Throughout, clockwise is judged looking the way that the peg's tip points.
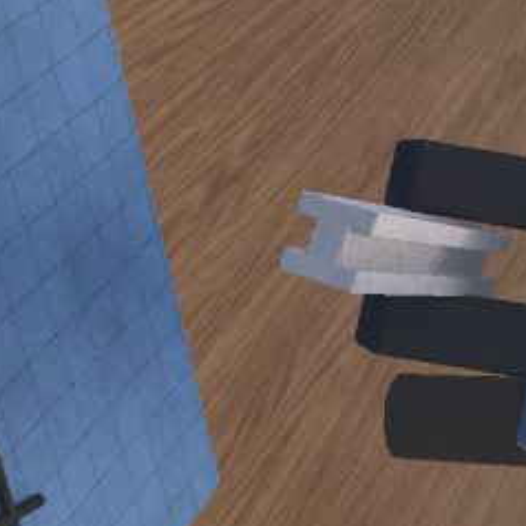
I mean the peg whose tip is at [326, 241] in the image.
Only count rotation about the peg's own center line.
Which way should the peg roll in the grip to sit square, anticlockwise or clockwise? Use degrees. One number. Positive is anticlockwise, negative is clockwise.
-7

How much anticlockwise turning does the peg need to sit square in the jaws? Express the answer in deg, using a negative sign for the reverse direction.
-7
